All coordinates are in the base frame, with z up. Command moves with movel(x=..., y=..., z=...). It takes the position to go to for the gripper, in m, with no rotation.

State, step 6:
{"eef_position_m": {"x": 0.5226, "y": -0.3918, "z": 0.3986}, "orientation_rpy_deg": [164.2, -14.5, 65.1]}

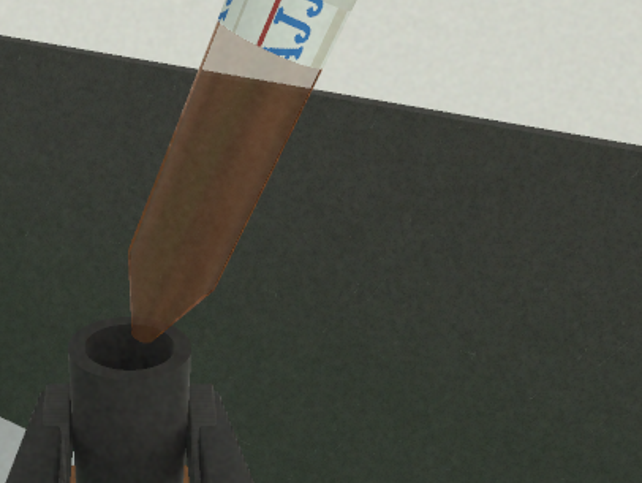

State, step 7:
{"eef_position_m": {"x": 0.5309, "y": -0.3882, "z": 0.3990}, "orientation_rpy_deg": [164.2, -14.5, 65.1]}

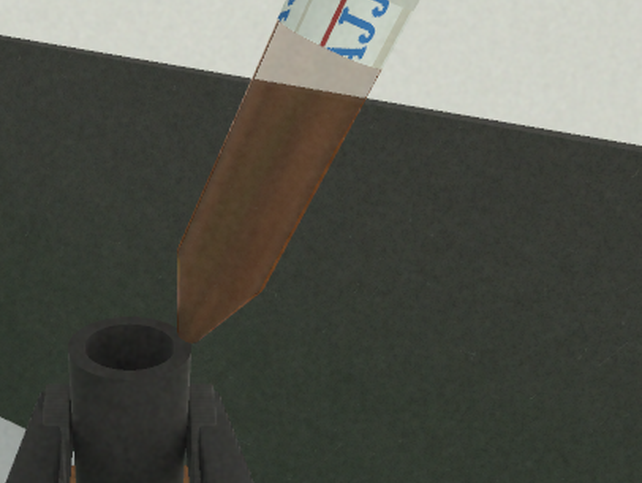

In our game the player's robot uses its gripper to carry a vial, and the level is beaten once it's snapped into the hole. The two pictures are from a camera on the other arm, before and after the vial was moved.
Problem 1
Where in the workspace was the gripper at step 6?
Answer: {"x": 0.5226, "y": -0.3918, "z": 0.3986}
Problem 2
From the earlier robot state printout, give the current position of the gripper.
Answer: {"x": 0.5309, "y": -0.3882, "z": 0.3990}
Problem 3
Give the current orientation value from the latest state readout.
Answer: [164.2, -14.5, 65.1]
